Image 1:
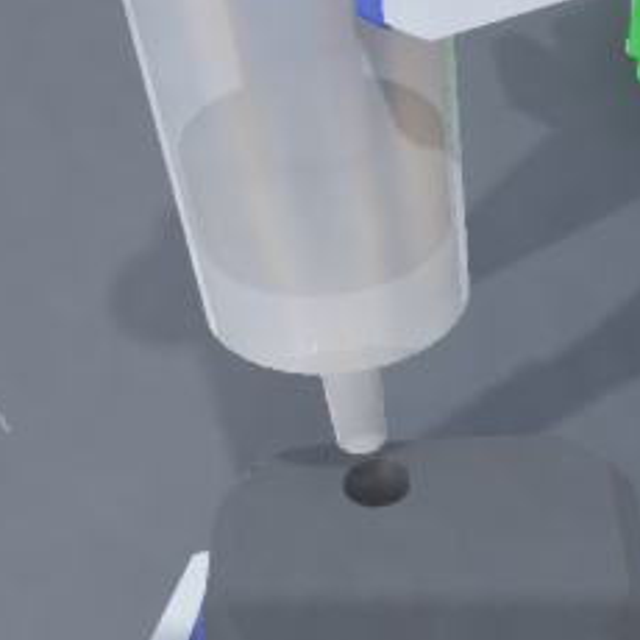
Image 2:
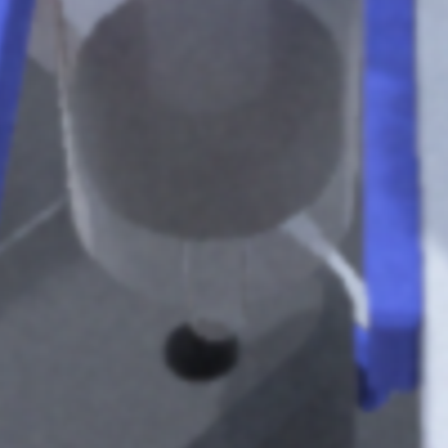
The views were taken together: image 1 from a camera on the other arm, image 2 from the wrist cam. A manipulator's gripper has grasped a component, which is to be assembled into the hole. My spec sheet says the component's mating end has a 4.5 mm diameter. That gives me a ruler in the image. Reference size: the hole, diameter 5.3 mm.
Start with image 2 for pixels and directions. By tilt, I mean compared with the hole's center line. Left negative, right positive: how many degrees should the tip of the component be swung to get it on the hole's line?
2°
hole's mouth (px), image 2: (201, 350)
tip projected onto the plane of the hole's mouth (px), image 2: (220, 351)
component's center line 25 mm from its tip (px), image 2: (208, 50)
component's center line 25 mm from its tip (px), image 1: (308, 106)
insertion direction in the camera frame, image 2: [0.03, 0.74, 0.67]
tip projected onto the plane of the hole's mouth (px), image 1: (367, 474)
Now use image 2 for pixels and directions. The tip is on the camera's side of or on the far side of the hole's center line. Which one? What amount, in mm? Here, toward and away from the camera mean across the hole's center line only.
camera's side, 0.3 mm
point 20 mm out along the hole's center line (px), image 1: (347, 252)
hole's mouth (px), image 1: (377, 482)
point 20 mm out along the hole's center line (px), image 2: (183, 150)
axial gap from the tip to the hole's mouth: 3.7 mm
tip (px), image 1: (361, 437)
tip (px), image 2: (217, 318)
